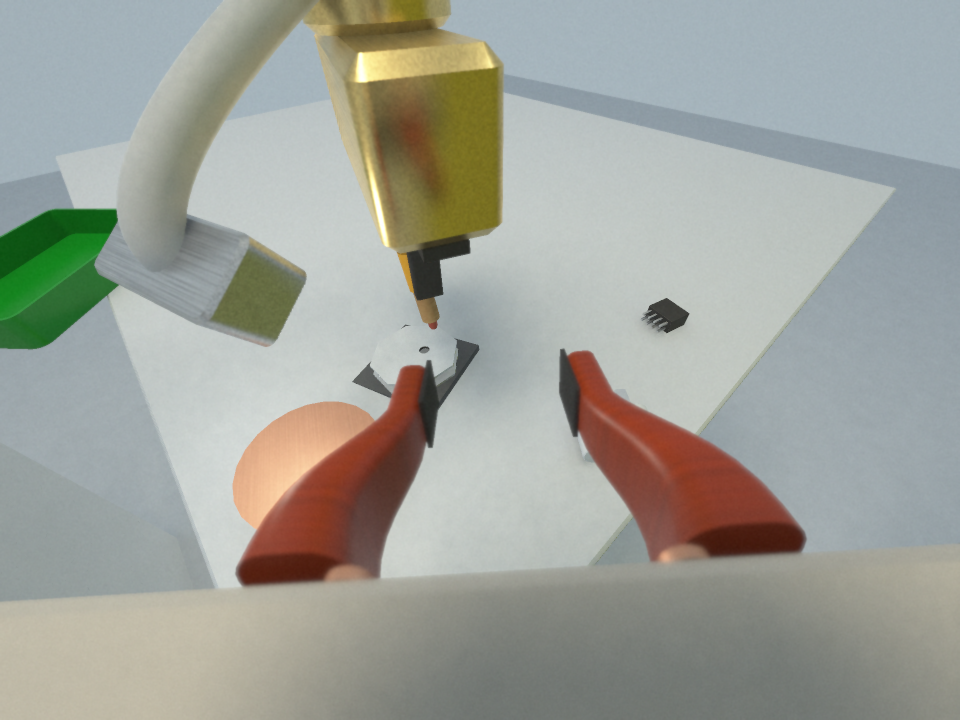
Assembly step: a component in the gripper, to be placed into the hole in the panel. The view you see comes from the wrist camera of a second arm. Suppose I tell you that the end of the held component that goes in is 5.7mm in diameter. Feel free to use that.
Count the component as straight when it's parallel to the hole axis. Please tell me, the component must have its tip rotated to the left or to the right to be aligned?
To the left.
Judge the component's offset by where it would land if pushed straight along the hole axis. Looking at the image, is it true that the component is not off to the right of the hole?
No
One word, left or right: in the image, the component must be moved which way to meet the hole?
left
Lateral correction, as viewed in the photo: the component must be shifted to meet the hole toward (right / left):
Left
